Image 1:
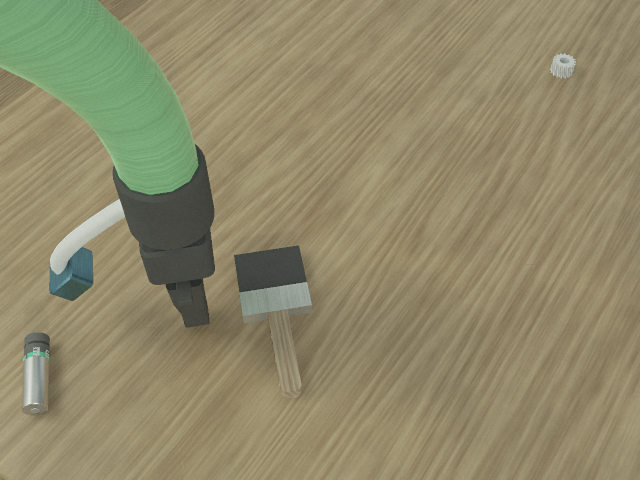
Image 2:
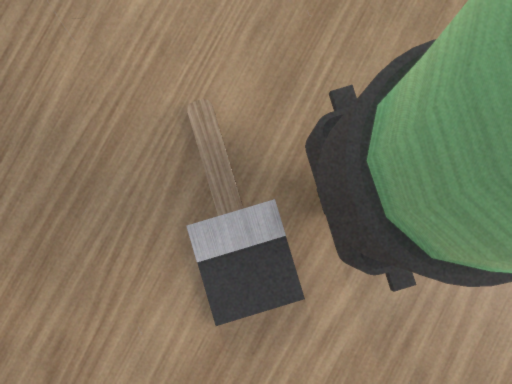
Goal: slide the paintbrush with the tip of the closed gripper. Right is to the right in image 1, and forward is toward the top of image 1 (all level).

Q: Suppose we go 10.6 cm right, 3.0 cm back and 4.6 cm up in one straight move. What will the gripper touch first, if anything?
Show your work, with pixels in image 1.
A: Path of the gripper's tip: [196, 316] to [311, 316]
Height above the table: 0.8 cm to 5.4 cm
Nothing is in the way.
Answer: Nothing
